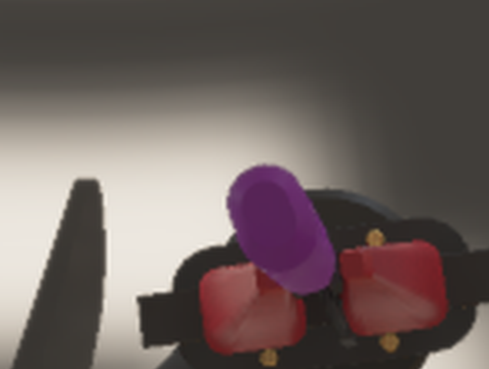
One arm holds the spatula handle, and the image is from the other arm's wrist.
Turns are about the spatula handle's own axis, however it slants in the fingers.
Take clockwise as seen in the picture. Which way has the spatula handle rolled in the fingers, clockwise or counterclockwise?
counterclockwise
